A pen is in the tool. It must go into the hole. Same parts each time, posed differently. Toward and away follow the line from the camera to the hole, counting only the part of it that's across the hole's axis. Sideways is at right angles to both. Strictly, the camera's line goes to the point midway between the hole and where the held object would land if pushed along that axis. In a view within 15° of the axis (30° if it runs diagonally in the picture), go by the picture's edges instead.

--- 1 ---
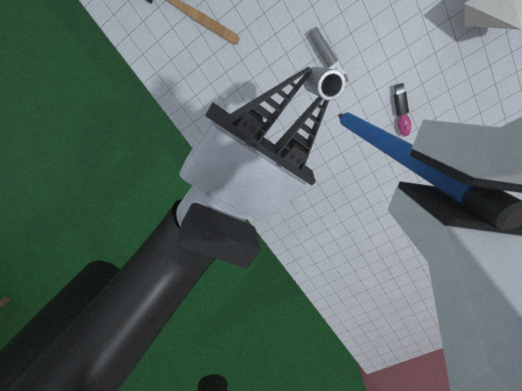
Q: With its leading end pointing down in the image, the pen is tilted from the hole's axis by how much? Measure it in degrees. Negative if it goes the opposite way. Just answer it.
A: 0.0
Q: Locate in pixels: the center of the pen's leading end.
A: (338, 114)
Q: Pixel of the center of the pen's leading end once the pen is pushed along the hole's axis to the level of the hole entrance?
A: (324, 106)
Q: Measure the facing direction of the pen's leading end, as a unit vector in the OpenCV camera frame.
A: [-0.10, -0.49, 0.87]
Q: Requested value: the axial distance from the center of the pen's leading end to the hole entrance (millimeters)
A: 26.0 mm

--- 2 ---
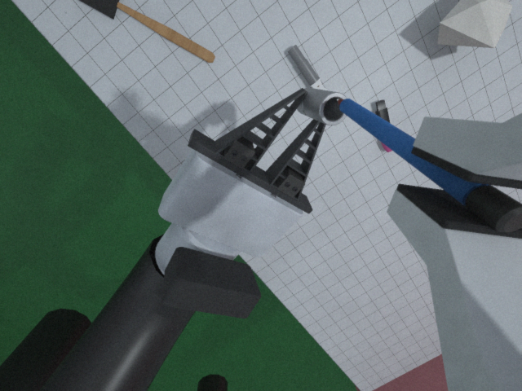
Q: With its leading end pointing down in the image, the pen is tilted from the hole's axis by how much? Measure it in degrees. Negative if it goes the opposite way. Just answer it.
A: -9.1
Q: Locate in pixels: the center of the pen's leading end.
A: (337, 99)
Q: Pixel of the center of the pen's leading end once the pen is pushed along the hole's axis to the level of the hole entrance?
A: (337, 99)
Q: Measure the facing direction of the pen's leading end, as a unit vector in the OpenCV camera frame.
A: [-0.12, -0.56, 0.82]
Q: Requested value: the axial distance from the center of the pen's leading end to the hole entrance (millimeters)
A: 0.2 mm

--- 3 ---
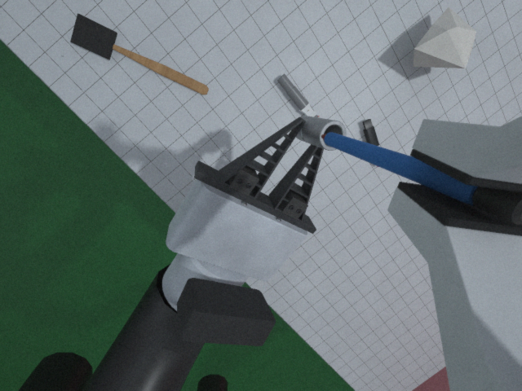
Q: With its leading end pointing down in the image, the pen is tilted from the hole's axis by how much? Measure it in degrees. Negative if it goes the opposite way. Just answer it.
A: -1.6
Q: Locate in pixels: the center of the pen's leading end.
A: (320, 135)
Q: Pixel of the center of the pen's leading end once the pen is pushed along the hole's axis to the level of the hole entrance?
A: (319, 135)
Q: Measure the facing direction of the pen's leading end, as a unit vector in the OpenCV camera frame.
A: [-0.21, -0.37, 0.91]
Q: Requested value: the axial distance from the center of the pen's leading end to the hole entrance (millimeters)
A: 1.6 mm

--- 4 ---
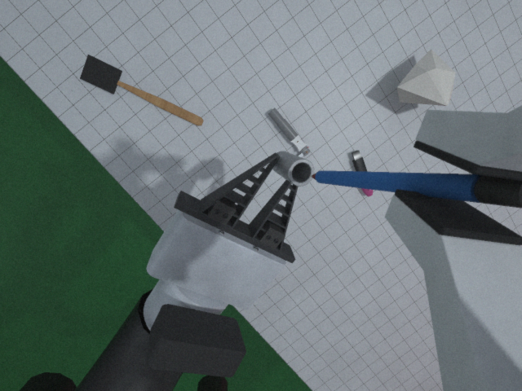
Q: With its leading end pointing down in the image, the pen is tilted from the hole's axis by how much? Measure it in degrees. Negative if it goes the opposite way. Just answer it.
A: 9.9
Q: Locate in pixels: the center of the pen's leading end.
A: (311, 176)
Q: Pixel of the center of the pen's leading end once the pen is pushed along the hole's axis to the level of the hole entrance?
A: (304, 172)
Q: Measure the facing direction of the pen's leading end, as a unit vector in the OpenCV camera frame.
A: [-0.26, -0.11, 0.96]
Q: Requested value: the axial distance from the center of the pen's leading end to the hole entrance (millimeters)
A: 10.3 mm

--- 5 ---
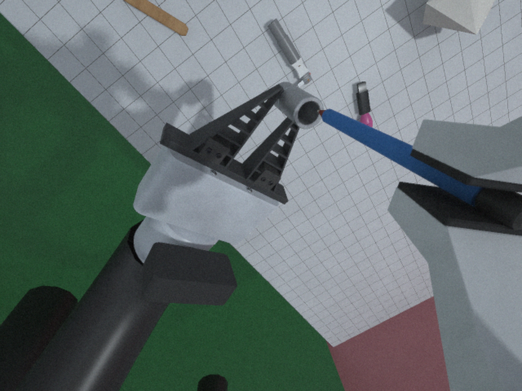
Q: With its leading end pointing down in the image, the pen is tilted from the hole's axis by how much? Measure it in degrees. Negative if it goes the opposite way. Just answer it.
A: 2.7
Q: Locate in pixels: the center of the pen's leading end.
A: (317, 110)
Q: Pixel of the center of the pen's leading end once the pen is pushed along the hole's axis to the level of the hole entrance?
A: (317, 110)
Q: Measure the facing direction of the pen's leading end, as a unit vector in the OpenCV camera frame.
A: [-0.25, -0.50, 0.83]
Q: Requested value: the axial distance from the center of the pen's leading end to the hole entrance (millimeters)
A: 0.2 mm

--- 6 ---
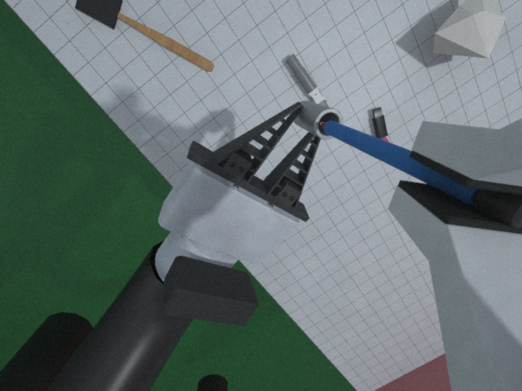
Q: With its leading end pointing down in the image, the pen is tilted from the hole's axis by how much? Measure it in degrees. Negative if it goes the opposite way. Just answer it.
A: 0.0
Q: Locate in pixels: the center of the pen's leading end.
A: (320, 123)
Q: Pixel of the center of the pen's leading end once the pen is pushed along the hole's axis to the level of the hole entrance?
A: (320, 123)
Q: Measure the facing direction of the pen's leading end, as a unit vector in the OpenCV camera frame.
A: [-0.22, -0.44, 0.87]
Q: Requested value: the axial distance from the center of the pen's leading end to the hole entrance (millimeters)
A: 0.2 mm

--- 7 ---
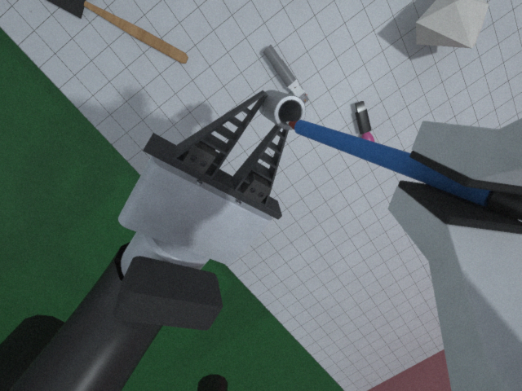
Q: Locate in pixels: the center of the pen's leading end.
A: (286, 122)
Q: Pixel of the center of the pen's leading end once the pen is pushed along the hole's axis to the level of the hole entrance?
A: (286, 122)
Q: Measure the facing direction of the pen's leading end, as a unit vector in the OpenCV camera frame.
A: [-0.47, -0.42, 0.78]
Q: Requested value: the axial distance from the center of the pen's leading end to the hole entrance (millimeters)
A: 0.3 mm

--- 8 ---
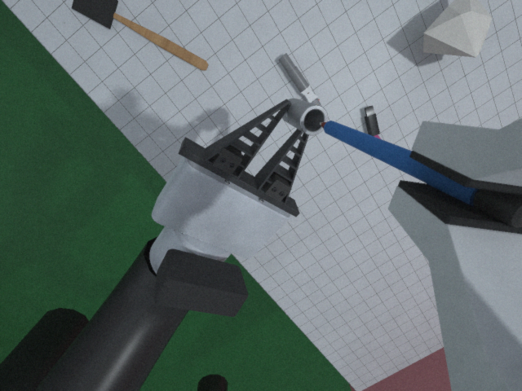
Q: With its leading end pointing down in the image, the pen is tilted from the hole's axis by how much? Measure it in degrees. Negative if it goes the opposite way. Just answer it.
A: 0.0
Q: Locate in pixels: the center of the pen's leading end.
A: (320, 123)
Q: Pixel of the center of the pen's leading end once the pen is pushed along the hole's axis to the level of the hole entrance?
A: (314, 120)
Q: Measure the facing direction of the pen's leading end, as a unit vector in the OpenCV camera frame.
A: [-0.22, -0.44, 0.87]
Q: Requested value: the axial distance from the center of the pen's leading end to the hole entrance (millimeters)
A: 8.7 mm
